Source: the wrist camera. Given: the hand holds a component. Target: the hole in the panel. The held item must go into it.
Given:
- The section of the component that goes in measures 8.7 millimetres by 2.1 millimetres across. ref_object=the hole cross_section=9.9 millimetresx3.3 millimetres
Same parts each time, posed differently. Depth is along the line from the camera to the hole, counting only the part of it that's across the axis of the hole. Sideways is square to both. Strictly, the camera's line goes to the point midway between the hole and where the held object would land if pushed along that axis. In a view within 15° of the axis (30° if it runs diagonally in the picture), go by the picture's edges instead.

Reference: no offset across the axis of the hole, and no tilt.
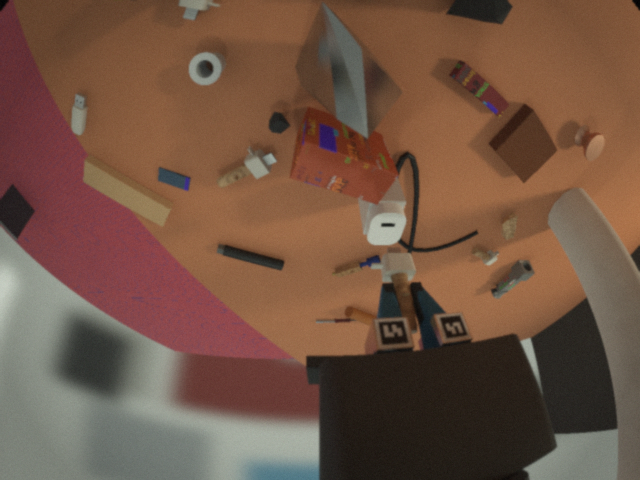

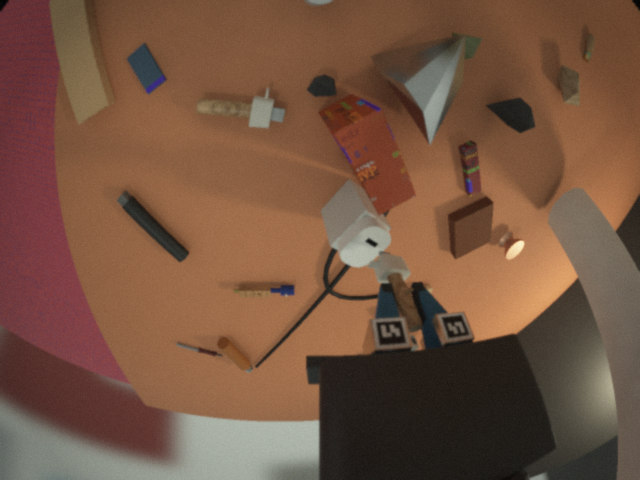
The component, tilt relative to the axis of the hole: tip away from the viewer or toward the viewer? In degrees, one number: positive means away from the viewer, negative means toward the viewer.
-2

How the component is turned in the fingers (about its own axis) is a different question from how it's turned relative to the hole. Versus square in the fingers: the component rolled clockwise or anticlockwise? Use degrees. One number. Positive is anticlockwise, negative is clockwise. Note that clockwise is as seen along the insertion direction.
-23

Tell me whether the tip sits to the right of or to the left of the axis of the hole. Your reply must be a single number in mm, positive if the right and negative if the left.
+4.6

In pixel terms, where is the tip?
(384, 252)

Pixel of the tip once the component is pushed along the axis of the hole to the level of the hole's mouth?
(381, 247)

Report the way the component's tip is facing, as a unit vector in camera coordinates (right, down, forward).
[-0.14, -0.69, 0.70]

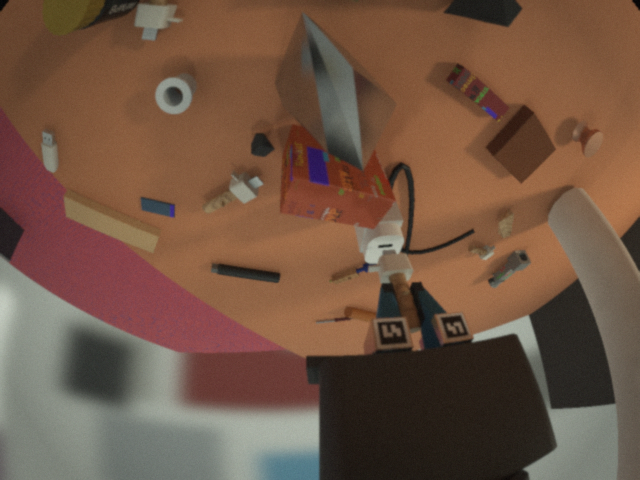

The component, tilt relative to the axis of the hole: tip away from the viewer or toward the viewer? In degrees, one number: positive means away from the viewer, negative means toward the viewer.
+7

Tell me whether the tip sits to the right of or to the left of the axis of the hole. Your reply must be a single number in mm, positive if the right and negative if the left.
+1.1

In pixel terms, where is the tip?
(388, 250)

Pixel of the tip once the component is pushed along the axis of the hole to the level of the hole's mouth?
(386, 242)

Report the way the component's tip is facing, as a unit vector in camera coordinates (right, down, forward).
[-0.08, -0.74, 0.67]

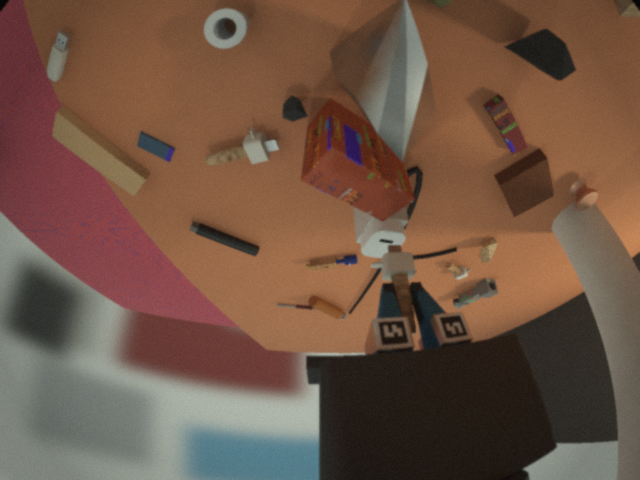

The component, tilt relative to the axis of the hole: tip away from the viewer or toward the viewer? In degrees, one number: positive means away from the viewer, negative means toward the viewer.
-1

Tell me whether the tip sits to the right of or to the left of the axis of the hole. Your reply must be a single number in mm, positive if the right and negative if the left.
+4.6

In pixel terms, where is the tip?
(394, 245)

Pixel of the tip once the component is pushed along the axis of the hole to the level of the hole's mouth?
(392, 234)

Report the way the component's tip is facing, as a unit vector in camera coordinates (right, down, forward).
[-0.01, -0.86, 0.52]

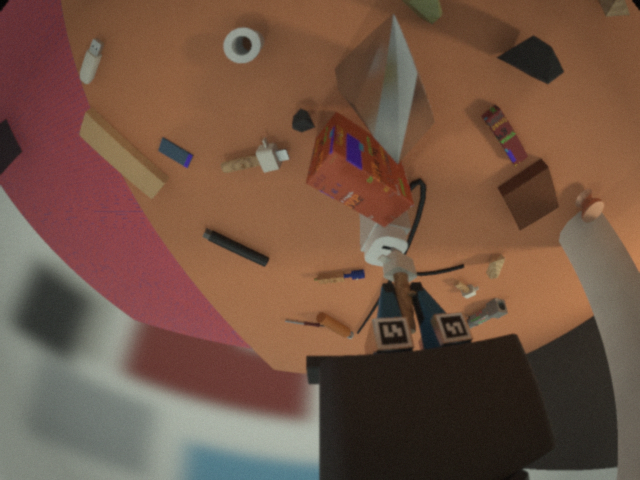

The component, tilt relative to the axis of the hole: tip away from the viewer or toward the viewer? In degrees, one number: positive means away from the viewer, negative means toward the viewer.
+2

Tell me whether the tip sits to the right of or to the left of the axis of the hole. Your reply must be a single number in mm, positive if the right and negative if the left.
+4.9

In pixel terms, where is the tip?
(396, 249)

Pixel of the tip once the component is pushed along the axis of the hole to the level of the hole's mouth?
(395, 240)

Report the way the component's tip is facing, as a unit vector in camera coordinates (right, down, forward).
[0.06, -0.76, 0.65]

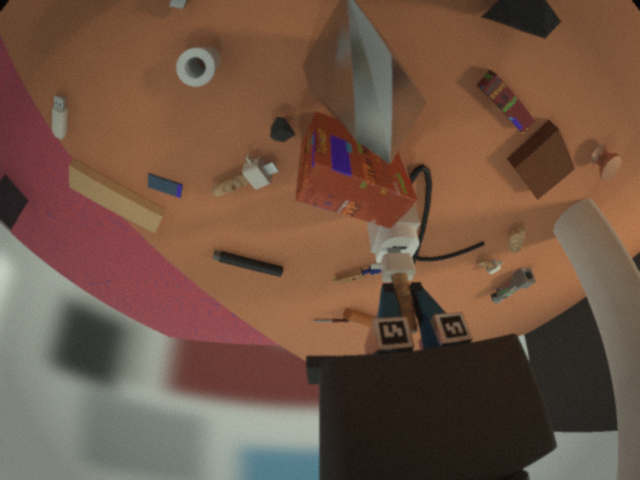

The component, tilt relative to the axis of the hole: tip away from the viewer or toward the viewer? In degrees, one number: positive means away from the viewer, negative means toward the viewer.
+3

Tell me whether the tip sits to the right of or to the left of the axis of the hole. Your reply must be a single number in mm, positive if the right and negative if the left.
-4.0

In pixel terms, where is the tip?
(393, 248)

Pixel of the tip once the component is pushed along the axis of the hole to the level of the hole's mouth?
(393, 248)

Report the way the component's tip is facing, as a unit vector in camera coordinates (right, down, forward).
[0.00, -0.79, 0.61]
